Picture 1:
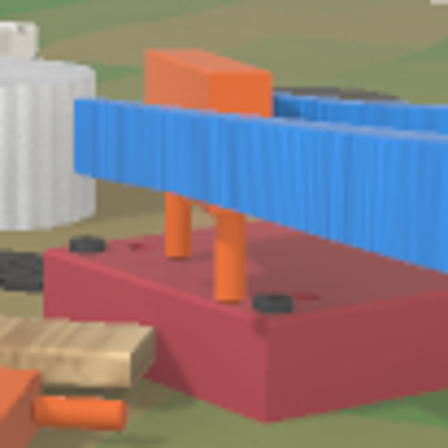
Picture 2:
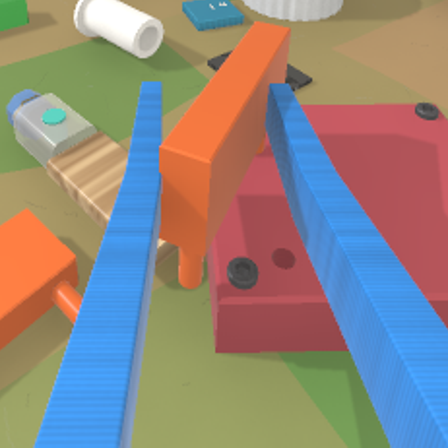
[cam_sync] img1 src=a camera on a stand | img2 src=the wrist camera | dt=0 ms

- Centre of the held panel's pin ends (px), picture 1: (202, 279)
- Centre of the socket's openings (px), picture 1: (219, 270)
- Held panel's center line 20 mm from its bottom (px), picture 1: (203, 152)
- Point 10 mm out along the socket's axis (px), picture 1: (220, 211)
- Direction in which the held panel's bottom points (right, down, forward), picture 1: [0.00, 0.98, 0.17]
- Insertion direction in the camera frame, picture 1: [-0.01, 0.97, 0.24]
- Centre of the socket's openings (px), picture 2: (264, 180)
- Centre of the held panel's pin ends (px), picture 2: (227, 205)
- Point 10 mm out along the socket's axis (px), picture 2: (267, 148)
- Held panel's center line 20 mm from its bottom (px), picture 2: (233, 133)
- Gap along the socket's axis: 0.0017 m
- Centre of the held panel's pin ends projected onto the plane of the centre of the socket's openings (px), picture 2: (227, 210)
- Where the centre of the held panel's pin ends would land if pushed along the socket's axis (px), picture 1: (202, 289)
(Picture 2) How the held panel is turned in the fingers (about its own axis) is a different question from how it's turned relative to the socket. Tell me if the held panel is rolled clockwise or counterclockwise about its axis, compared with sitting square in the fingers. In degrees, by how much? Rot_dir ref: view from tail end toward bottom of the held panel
26° clockwise
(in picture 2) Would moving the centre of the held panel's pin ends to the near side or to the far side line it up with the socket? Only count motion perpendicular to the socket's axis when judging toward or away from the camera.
Far side
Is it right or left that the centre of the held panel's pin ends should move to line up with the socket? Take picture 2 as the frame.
Right
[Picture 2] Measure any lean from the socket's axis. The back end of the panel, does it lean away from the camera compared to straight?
Yes
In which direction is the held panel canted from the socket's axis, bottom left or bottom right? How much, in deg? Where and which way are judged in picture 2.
1° left
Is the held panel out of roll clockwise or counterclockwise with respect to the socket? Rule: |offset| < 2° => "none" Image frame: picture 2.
Clockwise
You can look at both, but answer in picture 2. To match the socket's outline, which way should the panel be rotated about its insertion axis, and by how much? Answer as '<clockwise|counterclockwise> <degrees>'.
counterclockwise 26
